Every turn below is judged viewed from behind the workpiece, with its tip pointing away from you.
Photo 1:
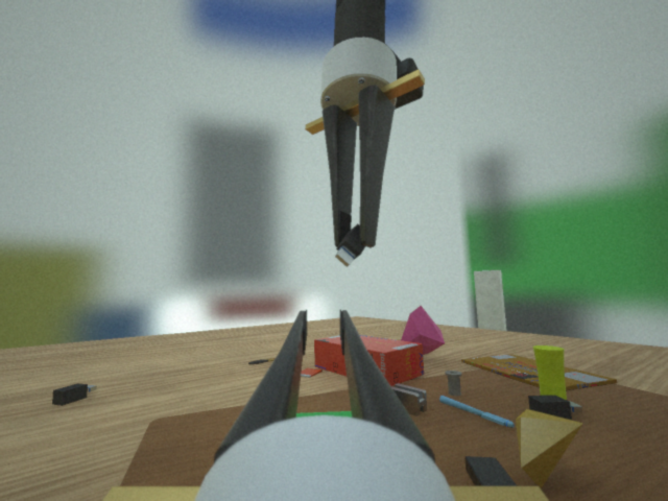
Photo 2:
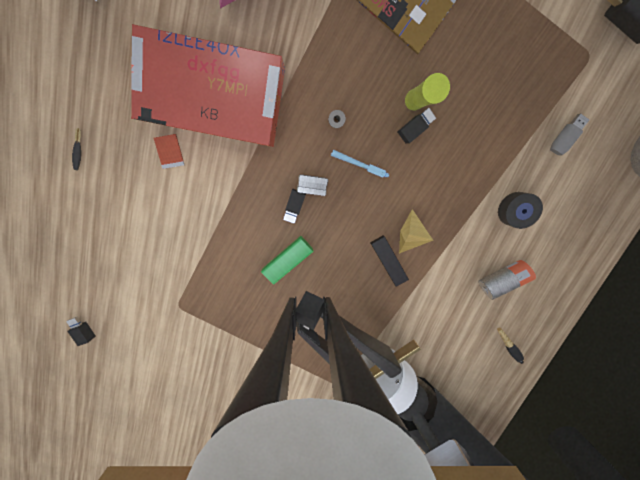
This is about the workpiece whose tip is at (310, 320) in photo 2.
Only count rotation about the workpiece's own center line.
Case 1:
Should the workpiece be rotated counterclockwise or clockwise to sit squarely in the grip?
Counterclockwise
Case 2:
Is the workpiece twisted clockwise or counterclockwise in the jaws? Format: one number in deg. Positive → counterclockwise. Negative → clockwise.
-27
